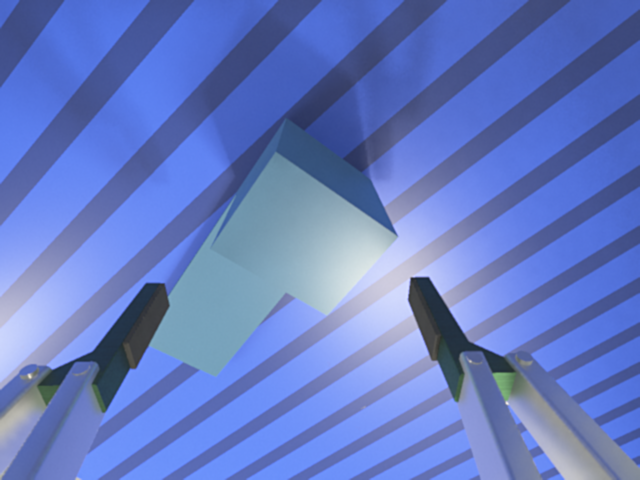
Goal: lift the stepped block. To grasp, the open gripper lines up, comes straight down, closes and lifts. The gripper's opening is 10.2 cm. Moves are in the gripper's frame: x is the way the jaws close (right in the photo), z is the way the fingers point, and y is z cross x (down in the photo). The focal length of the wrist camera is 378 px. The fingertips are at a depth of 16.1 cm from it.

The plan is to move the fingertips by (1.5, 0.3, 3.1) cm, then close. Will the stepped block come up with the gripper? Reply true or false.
false

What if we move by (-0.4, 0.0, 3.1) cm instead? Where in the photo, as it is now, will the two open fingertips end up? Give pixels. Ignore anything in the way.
(179, 258) and (385, 253)

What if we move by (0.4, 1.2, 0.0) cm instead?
(182, 315) and (415, 310)

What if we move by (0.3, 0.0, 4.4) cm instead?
(201, 245) and (395, 241)

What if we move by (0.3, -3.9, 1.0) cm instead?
(165, 199) and (420, 195)
